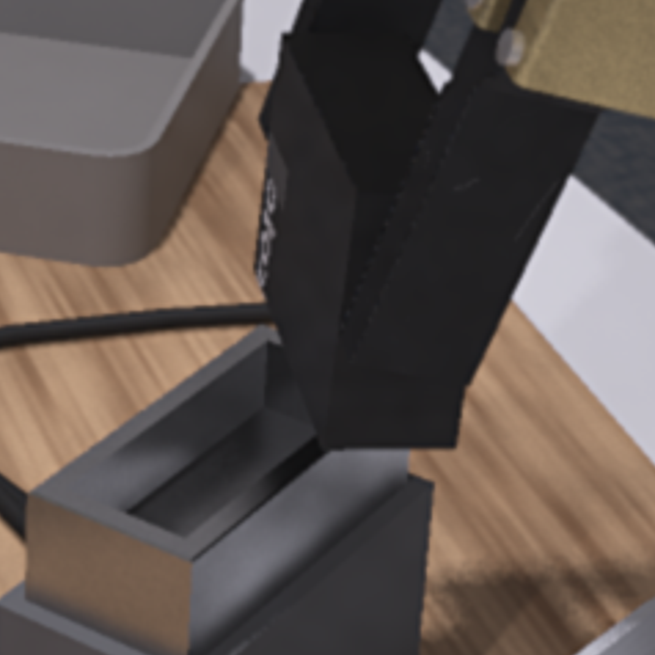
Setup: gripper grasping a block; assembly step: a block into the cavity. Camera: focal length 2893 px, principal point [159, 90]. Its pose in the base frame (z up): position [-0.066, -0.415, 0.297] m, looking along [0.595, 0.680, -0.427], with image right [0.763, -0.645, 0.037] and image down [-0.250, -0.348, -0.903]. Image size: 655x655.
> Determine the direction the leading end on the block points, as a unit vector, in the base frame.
[-0.04, 0.03, -1.00]
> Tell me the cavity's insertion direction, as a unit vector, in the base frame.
[0.00, 0.00, -1.00]
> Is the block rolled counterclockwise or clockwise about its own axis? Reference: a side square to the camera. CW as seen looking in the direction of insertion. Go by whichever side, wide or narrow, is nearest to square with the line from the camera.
Counterclockwise
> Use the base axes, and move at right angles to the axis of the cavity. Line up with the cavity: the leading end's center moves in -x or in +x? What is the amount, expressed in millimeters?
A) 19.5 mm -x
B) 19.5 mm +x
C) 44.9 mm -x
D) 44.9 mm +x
A
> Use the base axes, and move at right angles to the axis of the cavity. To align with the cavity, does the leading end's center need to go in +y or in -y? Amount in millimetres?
4.6 mm +y
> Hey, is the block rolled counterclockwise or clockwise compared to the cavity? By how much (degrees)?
44° counterclockwise
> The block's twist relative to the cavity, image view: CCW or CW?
CCW
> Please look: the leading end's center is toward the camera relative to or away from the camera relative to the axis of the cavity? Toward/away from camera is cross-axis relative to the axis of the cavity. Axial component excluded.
Away
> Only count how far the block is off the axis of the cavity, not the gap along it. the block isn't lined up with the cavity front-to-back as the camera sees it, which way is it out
back, away from the camera
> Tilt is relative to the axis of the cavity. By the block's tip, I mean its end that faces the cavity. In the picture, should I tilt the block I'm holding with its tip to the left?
No
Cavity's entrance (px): [228, 433]
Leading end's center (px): [349, 356]
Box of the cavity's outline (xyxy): [65, 340, 381, 538]
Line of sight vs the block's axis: 60°
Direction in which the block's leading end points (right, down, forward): [-0.09, 0.90, 0.42]
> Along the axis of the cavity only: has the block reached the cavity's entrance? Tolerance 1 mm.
No
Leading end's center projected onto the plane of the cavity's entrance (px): [346, 404]
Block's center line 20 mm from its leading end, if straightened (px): [358, 238]
